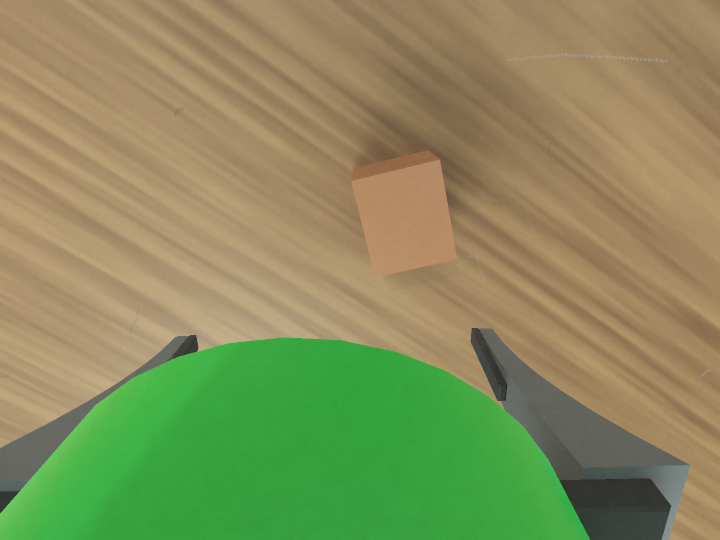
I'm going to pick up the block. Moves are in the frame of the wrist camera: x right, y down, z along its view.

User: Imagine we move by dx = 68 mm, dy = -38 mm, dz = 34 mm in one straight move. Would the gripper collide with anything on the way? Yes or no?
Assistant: Yes
